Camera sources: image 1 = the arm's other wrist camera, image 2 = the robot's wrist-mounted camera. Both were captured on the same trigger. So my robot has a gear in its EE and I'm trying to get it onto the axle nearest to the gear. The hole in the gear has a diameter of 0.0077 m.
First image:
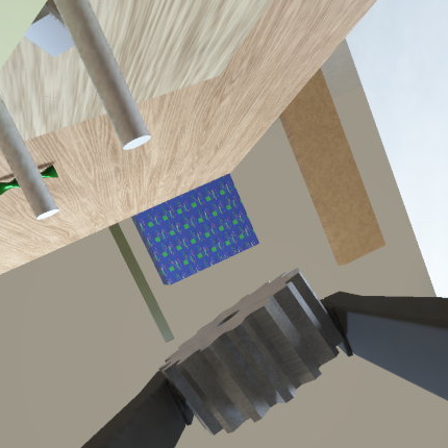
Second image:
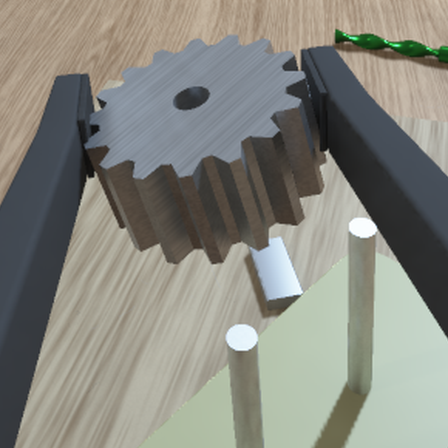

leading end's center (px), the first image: [228, 318]
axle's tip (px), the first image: [137, 142]
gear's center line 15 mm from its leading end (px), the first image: [260, 362]
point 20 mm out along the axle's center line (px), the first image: [172, 219]
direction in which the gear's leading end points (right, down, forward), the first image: [-0.58, -0.79, -0.19]
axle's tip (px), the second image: [241, 337]
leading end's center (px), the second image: [218, 178]
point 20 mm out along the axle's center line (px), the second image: [236, 275]
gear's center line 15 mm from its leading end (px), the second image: [199, 121]
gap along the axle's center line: 49.1 mm
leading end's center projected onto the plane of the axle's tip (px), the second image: [232, 342]
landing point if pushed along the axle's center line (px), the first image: [145, 137]

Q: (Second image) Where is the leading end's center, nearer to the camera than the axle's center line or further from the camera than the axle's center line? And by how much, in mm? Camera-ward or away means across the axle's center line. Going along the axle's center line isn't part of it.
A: 1.3 mm nearer

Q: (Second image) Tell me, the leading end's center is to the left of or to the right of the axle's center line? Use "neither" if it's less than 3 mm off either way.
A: neither

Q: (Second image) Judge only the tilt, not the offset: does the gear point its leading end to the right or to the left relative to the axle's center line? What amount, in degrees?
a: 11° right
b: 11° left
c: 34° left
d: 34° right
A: a

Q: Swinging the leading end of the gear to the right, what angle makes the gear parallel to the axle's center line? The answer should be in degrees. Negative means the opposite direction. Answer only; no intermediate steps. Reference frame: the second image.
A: -11

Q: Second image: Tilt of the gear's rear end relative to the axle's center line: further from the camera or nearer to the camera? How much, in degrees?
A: 1° nearer

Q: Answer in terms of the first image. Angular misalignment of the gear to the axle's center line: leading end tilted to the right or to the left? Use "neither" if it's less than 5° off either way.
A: left
